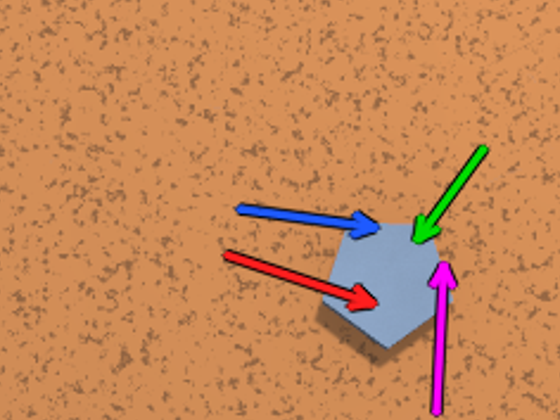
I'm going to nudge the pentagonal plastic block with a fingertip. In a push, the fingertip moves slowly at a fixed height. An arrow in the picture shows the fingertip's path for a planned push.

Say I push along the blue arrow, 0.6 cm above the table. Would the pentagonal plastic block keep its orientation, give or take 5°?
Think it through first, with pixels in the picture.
The push goes from [240, 209] to [373, 227].
In the picture, it goes mostly right.
The center of mass is at [386, 281].
The push's line passes above the center of mass.
Pushing right, above the center of mass, turns it clockwise.
Answer: No
